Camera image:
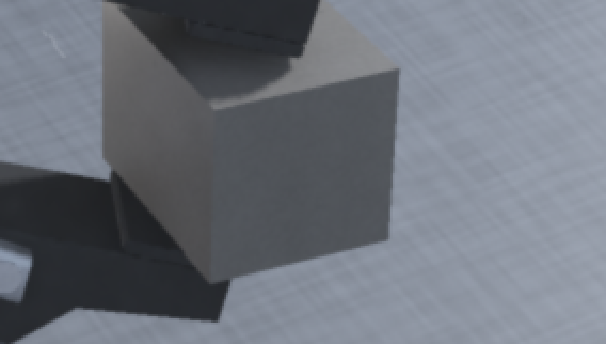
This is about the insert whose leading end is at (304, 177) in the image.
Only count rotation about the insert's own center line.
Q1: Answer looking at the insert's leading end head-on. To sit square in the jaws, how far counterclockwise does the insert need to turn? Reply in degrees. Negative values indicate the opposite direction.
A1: -16.0
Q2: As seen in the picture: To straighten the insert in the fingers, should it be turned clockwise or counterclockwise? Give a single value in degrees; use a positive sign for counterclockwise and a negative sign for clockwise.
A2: -16.0
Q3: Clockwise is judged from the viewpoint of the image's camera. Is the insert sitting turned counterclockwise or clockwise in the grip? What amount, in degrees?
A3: counterclockwise, 16.0 degrees
